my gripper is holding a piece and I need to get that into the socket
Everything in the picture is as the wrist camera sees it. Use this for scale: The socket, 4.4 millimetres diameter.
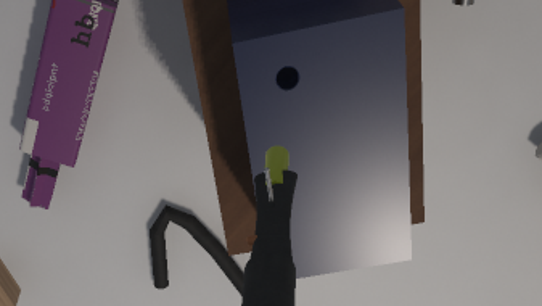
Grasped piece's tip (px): (277, 154)
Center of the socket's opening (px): (287, 78)
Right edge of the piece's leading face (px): (288, 152)
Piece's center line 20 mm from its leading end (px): (271, 243)
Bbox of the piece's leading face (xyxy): [265, 145, 288, 163]
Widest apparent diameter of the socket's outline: 23 px
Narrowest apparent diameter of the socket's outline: 21 px
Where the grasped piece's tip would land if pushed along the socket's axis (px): (264, 89)
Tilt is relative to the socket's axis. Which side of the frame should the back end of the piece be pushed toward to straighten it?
Right
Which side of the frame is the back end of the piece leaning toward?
Left
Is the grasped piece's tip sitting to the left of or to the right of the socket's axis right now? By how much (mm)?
Left, 4.8 mm
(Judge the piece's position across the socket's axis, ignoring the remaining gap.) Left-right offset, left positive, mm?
4.8 mm
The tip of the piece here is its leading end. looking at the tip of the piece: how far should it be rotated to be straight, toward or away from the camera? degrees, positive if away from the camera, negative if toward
+17°
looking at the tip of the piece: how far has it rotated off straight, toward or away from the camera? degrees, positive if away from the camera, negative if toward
-17°
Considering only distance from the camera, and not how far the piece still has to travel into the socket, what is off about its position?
It is too far from the camera
